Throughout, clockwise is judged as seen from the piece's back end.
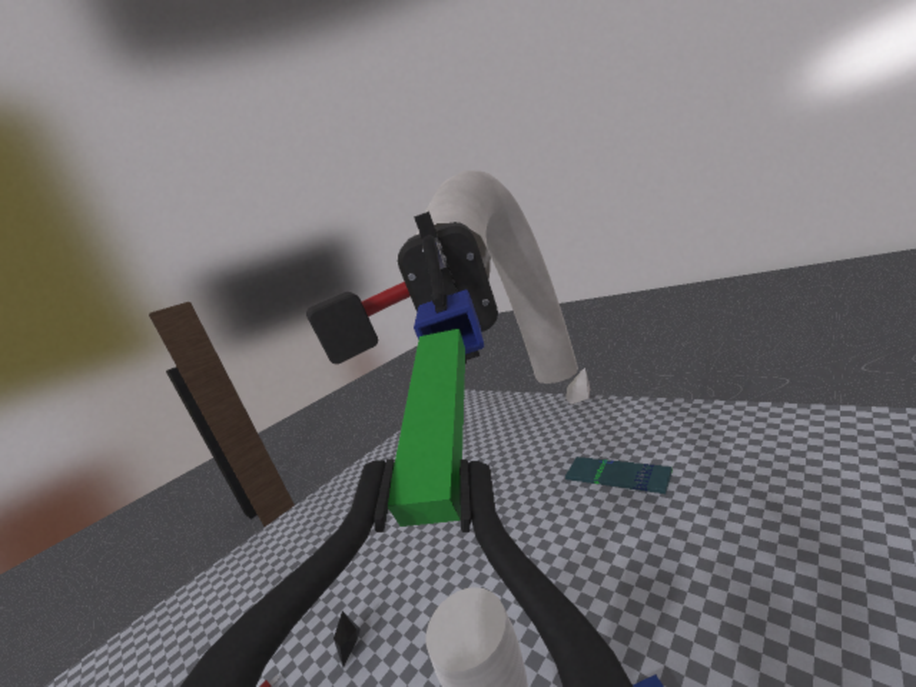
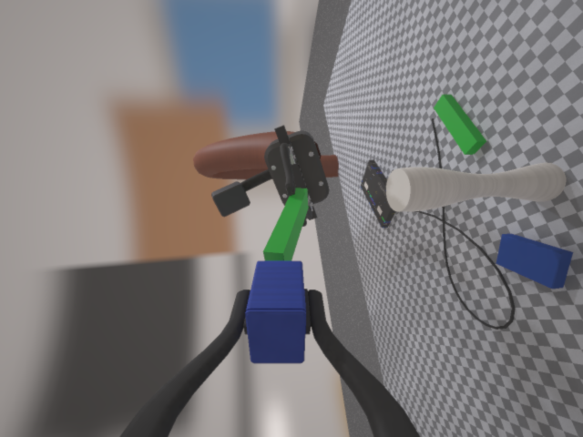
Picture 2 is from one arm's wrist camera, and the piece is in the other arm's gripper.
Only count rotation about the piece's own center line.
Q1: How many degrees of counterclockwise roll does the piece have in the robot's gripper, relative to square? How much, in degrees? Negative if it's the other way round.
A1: 16

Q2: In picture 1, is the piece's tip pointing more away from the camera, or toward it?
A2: away
